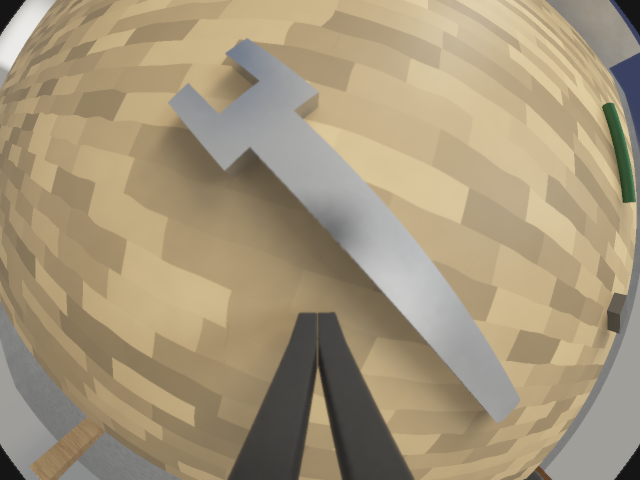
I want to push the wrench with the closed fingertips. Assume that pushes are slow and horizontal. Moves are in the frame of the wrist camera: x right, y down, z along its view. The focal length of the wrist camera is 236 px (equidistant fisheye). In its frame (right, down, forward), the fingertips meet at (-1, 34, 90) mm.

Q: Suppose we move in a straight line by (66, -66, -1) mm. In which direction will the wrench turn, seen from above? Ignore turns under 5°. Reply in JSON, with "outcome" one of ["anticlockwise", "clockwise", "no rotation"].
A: {"outcome": "clockwise"}
